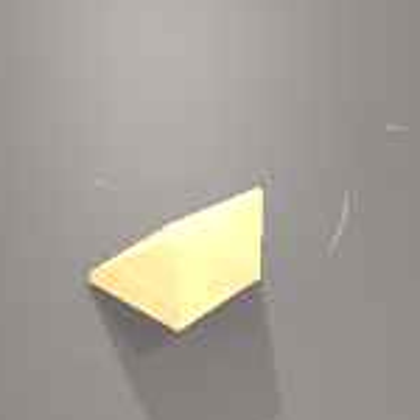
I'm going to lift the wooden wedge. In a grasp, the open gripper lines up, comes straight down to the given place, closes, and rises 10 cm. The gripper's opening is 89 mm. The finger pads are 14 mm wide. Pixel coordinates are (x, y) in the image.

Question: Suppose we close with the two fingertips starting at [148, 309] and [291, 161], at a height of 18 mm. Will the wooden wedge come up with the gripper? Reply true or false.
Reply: true
